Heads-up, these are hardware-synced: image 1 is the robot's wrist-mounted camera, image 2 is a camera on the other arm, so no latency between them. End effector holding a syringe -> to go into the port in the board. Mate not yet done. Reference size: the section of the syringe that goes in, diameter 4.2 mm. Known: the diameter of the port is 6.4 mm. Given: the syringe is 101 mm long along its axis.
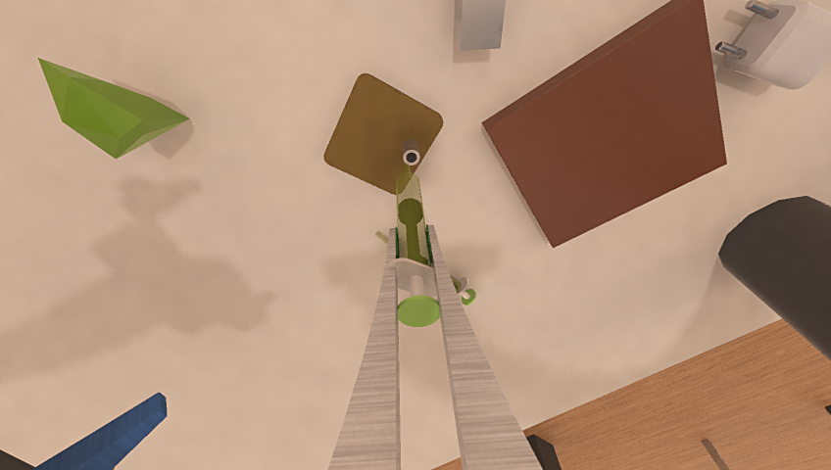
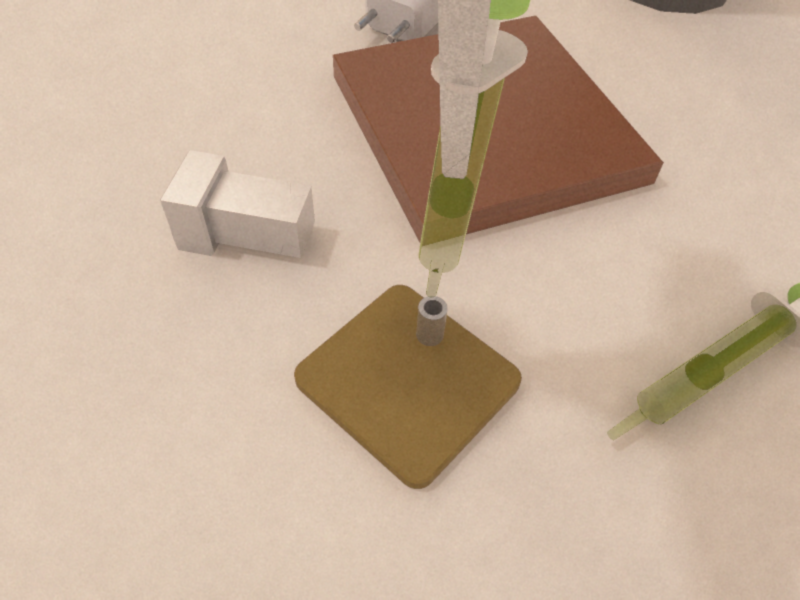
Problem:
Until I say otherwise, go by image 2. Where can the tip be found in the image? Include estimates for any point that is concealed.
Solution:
x=431, y=293
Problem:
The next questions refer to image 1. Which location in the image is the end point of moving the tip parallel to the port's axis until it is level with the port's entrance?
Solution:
x=405, y=156
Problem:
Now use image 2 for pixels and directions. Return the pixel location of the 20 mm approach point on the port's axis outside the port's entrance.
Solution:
x=437, y=269
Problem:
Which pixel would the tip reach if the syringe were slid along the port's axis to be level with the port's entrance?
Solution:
x=428, y=315
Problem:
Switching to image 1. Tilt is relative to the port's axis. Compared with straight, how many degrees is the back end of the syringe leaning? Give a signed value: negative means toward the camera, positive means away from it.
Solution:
+3°
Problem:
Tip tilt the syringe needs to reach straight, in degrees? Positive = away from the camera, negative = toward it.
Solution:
+3°
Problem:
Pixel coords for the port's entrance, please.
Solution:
x=411, y=157
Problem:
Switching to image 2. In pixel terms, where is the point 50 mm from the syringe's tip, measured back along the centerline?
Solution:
x=455, y=178
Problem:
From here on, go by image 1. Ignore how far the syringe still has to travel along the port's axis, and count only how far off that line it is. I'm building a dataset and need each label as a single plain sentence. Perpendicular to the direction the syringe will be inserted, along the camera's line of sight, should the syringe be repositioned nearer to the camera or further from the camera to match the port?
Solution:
It should be repositioned further from the camera.
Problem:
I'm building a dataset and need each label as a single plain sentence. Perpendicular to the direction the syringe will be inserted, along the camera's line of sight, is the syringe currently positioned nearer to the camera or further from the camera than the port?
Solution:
It is positioned nearer to the camera.
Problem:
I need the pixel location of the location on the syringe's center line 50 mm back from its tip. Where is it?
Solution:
x=410, y=220
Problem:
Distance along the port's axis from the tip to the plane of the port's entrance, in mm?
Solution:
12.0 mm
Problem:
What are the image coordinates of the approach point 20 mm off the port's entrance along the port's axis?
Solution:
x=413, y=173
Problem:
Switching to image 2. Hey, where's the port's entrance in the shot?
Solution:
x=433, y=307
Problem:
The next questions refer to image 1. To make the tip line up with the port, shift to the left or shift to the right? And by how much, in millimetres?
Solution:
Right, 3.4 mm
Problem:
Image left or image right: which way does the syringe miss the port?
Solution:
Image left
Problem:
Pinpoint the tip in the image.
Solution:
x=406, y=165
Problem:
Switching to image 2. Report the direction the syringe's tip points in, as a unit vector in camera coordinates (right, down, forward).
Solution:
[-0.09, 0.59, 0.81]
